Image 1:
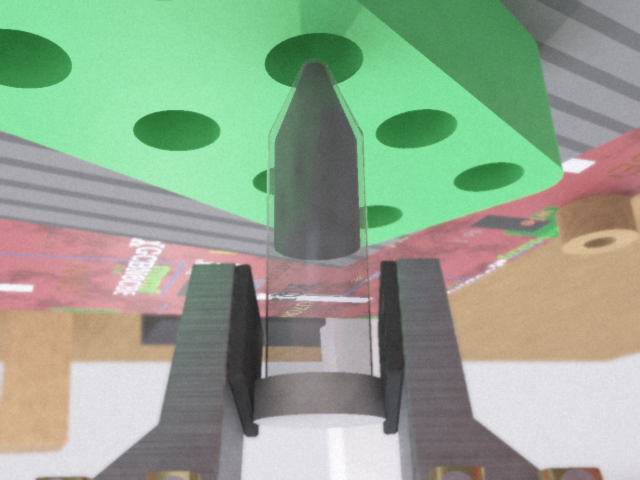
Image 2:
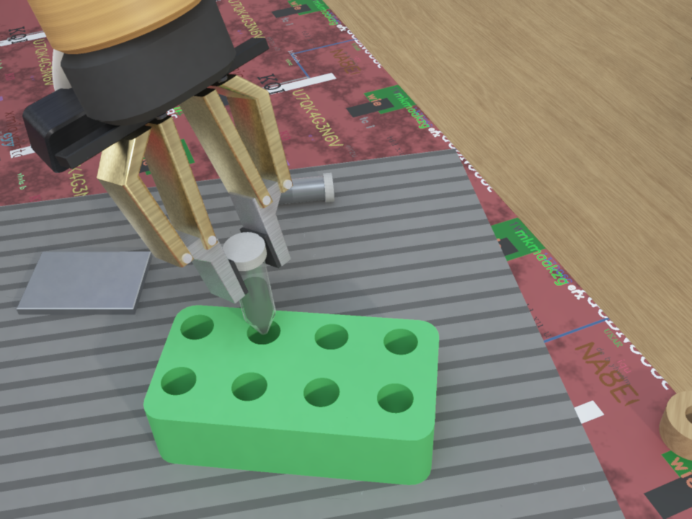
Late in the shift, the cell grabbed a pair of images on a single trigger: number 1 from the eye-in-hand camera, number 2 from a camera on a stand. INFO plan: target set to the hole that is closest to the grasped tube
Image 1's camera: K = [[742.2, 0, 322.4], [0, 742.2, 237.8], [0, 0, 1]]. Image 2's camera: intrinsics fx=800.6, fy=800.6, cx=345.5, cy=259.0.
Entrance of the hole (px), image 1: [314, 62]
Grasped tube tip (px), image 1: [314, 64]
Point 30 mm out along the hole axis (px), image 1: [326, 207]
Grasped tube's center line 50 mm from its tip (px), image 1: [318, 320]
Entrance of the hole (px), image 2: [263, 331]
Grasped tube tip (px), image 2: [264, 331]
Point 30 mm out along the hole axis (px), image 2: [257, 294]
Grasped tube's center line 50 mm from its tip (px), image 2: [249, 270]
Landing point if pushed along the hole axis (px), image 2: [264, 331]
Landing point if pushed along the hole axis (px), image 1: [314, 63]
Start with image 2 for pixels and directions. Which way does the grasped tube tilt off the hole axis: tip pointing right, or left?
Right
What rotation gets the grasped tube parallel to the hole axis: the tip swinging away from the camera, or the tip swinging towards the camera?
Towards
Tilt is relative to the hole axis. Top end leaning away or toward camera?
toward
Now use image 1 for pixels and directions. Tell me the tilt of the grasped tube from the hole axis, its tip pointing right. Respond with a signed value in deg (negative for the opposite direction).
4
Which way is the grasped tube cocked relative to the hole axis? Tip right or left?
Right
